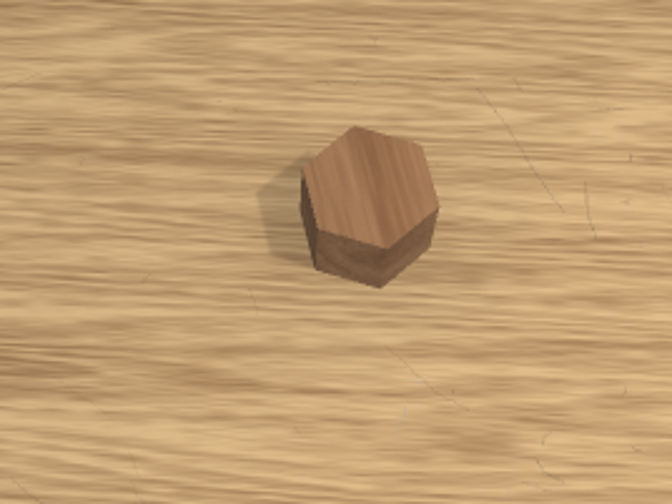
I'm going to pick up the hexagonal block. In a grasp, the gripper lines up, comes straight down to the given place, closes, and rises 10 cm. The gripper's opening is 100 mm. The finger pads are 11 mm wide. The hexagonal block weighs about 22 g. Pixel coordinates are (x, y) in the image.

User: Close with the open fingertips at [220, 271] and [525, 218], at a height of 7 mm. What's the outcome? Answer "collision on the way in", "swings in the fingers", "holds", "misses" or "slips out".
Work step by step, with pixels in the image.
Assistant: Way in: clear.
The fingers overlap it by 23 mm from their tips.
Width at the pads: 37 mm
Once gripped, the pads press on it head-on.
Weight: about 22 g
Center of mass: [367, 208], 10 mm horizontally from the middle of where it's gripped
The pads can hold that.
Answer: holds
